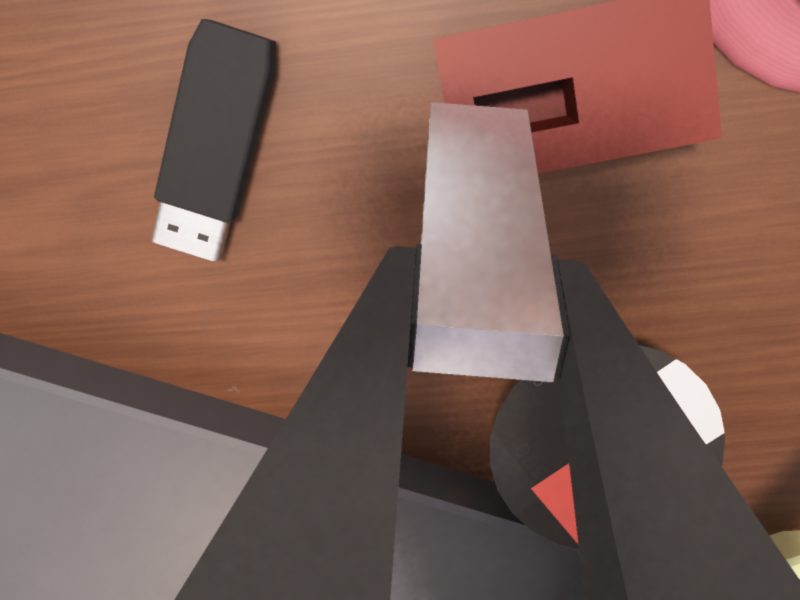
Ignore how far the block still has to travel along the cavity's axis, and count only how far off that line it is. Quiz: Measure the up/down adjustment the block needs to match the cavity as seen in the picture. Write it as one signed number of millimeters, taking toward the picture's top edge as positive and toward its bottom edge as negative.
+3 mm

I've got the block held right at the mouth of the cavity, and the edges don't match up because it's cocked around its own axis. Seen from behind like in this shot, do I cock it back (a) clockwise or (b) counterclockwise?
b

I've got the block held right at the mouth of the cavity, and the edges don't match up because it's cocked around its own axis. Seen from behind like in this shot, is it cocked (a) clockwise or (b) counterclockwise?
a

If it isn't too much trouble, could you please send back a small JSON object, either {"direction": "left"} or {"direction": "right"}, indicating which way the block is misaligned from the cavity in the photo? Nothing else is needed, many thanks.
{"direction": "left"}

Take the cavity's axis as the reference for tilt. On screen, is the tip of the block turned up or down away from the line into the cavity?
up
